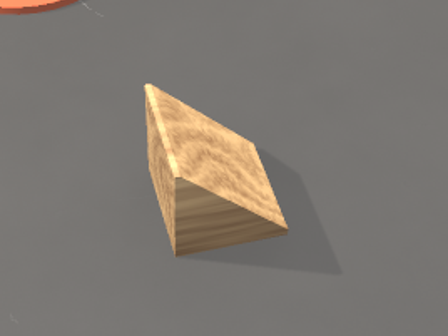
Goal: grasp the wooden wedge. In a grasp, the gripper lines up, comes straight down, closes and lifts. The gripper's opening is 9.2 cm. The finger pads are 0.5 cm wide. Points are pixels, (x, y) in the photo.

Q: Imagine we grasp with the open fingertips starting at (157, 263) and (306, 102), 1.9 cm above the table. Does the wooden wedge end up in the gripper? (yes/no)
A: no
